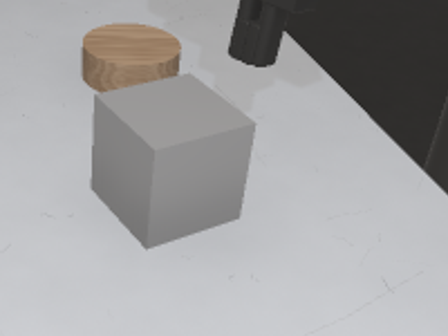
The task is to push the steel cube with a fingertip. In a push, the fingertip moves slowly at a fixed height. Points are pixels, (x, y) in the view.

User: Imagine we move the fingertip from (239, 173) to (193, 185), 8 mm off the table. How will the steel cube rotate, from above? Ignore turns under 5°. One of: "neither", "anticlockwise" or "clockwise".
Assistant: neither
